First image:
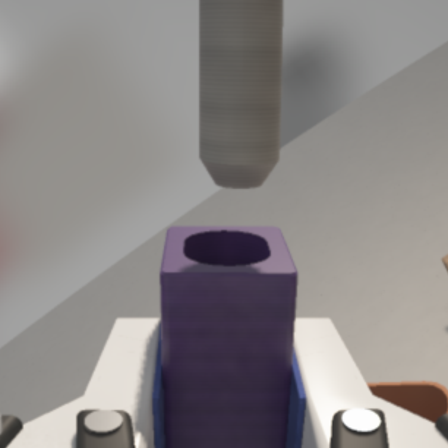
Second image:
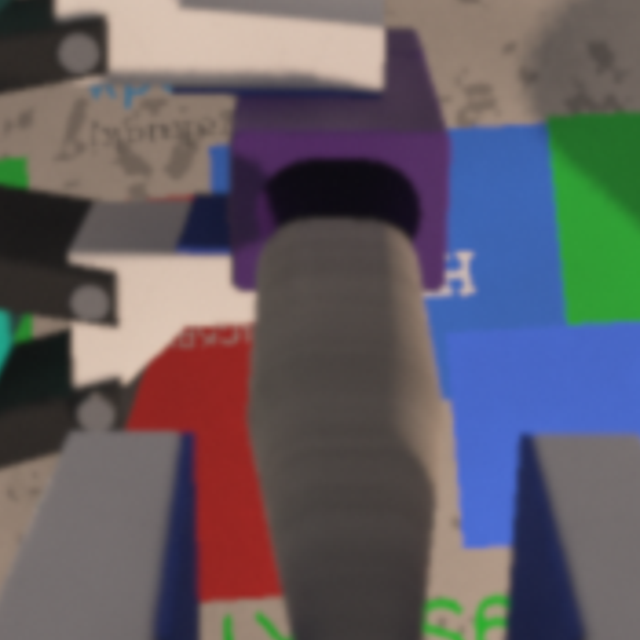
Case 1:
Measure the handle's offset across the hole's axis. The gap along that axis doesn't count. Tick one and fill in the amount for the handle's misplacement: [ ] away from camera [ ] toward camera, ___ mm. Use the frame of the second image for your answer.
Away from camera, 2 mm

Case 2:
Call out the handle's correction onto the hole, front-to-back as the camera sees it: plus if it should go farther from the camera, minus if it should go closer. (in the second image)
-2 mm

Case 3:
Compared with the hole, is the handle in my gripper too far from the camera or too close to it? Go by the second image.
It's too far from the camera.
